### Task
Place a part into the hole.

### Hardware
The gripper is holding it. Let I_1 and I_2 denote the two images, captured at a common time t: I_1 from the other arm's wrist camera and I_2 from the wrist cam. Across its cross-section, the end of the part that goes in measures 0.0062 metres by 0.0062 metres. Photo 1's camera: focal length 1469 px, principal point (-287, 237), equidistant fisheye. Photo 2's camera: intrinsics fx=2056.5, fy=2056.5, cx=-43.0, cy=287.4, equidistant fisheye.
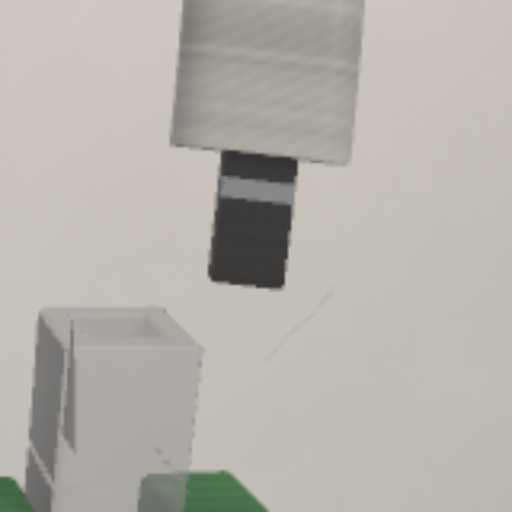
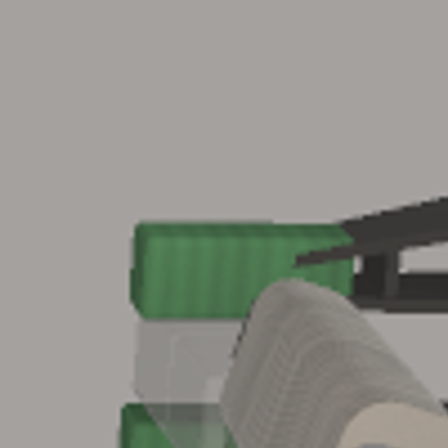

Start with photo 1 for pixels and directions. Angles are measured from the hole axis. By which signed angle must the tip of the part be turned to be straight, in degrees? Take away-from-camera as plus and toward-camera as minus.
+11°

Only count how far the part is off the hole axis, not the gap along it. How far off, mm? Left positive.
-10.3 mm

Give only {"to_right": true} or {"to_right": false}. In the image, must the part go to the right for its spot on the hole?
{"to_right": false}

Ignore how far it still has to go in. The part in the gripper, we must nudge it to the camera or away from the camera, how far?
To the camera, 4.4 mm.

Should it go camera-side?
Yes.

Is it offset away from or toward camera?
Away

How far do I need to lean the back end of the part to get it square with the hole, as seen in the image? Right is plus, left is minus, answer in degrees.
-2°
